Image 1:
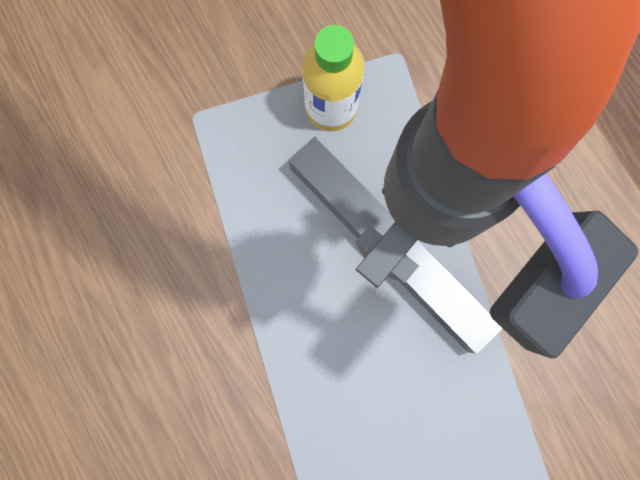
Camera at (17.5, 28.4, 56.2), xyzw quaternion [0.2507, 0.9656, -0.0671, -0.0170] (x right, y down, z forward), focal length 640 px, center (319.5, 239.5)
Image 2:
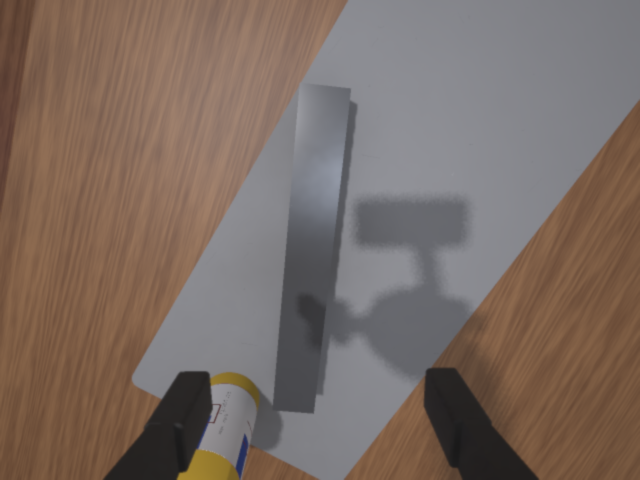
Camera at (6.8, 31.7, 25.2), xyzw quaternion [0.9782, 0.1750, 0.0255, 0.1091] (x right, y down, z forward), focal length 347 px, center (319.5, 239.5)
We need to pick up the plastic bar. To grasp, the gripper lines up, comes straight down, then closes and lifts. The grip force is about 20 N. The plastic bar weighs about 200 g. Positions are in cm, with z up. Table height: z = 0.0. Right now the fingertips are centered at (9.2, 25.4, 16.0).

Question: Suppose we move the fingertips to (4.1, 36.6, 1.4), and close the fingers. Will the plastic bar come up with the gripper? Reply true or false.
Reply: false

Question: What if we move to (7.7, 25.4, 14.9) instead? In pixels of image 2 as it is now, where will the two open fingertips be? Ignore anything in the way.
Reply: (178, 355) and (372, 353)

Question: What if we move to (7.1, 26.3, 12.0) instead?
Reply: (197, 291) and (355, 290)

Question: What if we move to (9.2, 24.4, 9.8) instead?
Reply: (243, 324) and (376, 322)

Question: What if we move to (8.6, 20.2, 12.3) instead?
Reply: (190, 431) and (338, 428)
